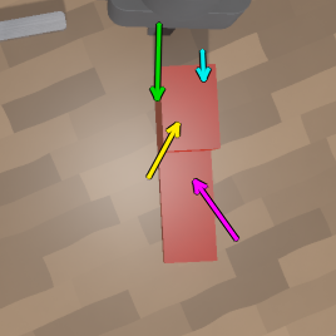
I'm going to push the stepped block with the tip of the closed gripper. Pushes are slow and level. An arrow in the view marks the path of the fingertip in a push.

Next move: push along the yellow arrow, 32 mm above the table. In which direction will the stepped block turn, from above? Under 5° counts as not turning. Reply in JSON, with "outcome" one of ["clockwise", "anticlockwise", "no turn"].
{"outcome": "clockwise"}

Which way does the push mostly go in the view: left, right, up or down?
up

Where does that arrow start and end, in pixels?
From (148, 177) to (177, 124)
